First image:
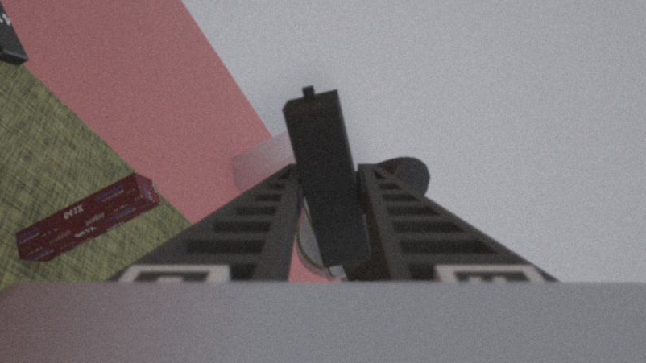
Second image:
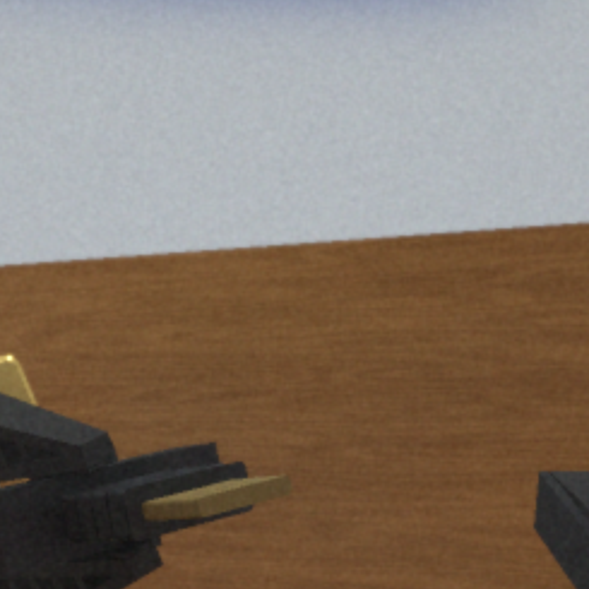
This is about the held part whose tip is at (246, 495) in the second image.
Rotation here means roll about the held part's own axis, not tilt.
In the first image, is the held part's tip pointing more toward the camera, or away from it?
Away

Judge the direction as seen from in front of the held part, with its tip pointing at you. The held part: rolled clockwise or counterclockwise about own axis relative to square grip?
Clockwise
